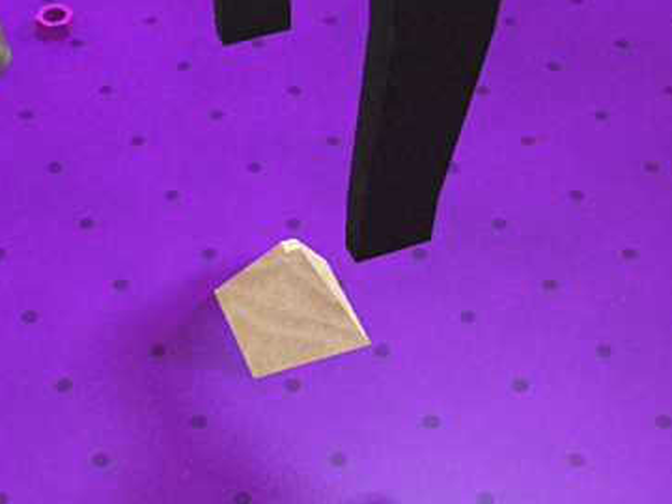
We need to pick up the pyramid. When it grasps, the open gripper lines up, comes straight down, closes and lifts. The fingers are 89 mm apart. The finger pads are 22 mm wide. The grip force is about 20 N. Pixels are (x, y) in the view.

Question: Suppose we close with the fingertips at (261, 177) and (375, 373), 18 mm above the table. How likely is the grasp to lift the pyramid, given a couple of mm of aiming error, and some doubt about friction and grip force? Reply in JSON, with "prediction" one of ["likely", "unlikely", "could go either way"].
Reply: {"prediction": "could go either way"}
